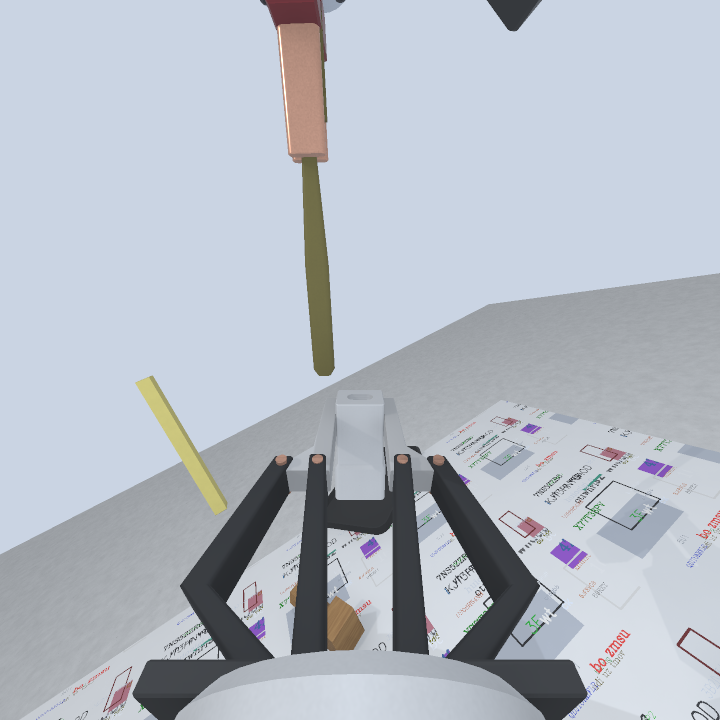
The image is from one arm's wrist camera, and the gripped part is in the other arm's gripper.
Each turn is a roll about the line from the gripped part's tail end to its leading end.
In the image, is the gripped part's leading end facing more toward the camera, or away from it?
Away
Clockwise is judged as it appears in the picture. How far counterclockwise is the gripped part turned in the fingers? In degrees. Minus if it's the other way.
3
